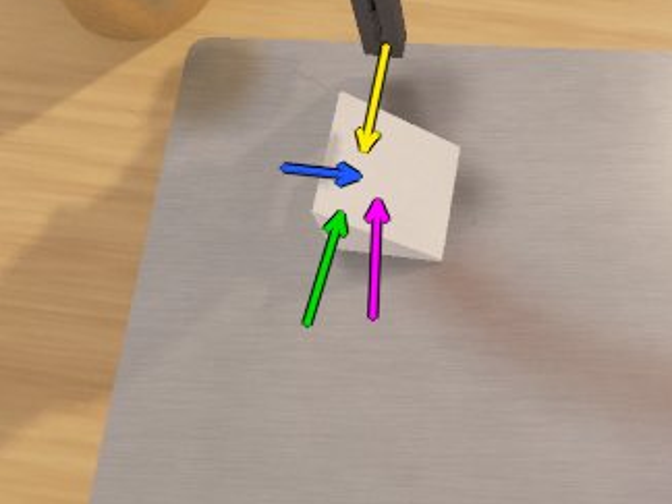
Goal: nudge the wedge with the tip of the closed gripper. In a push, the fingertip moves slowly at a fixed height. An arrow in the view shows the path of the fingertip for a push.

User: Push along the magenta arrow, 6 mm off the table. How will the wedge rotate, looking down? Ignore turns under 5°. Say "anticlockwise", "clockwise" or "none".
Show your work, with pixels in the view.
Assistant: The push goes from (372, 316) to (377, 202).
In the view, it goes mostly up.
The center of mass is at (377, 182). Projected to the push's height, it's at (379, 189).
The push's line passes through the center of mass.
Pushing up, through the center of mass, slides it with almost no turn.
Answer: none
